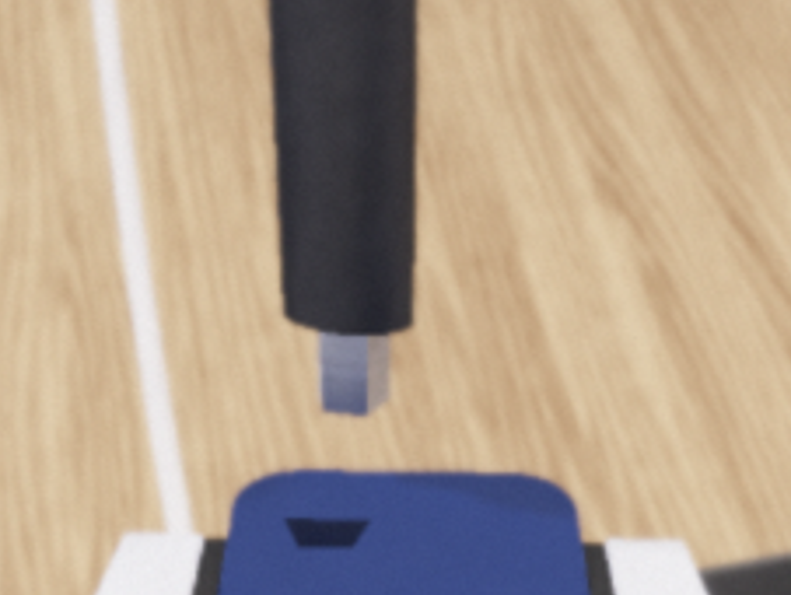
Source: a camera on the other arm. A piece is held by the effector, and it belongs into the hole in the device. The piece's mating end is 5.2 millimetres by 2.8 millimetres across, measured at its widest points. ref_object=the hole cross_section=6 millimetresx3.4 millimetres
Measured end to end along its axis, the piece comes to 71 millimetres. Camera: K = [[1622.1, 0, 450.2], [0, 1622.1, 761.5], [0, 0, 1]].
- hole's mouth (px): (326,533)
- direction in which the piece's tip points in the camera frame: [-0.03, 0.75, 0.66]
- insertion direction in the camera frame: [-0.03, 0.75, 0.66]
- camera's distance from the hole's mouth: 11.1 cm
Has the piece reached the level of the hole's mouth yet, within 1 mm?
no
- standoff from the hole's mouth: 4.6 mm
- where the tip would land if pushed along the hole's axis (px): (350,462)
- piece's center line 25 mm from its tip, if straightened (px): (343,29)
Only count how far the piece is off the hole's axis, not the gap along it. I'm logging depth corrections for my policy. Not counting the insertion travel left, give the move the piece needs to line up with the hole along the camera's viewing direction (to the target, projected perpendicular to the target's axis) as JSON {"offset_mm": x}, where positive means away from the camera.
{"offset_mm": -9.0}
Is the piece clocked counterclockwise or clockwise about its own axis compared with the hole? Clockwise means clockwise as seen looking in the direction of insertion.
clockwise
